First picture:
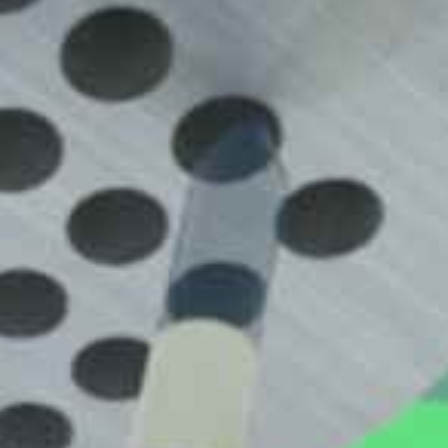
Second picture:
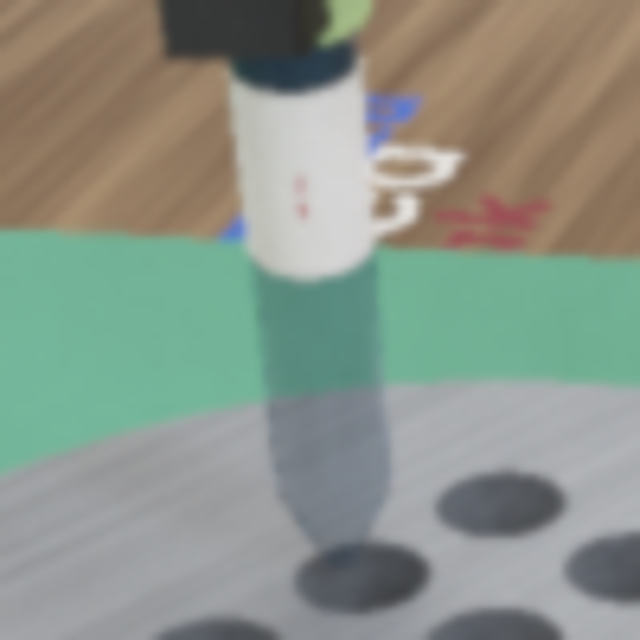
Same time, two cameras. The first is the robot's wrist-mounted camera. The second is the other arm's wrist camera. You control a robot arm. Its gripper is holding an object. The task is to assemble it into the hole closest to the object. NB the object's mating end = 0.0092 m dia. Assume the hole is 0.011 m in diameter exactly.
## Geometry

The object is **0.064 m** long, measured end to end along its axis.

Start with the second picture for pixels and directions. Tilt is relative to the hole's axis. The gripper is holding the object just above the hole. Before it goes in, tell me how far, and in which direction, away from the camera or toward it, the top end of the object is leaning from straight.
9.1 degrees, toward the camera
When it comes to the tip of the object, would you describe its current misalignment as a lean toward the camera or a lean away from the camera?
Away
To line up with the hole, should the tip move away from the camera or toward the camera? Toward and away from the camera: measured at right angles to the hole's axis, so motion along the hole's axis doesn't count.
toward
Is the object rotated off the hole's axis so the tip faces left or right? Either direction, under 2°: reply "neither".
neither
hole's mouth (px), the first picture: (226, 140)
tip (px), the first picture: (250, 126)
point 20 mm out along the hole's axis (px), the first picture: (231, 279)
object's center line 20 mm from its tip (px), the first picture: (221, 268)
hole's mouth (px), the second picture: (362, 577)
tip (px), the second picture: (341, 559)
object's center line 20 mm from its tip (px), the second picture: (322, 362)
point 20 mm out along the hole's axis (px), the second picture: (343, 357)
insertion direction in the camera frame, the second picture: [-0.01, 0.87, 0.49]
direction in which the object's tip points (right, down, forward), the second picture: [-0.04, 0.78, 0.62]
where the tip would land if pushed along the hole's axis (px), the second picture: (341, 563)
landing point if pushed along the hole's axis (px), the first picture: (250, 124)
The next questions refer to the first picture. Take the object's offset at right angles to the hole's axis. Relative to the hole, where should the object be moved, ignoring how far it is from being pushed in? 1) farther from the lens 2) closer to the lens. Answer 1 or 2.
1
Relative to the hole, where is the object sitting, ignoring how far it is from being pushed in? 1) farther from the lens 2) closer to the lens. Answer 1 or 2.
2
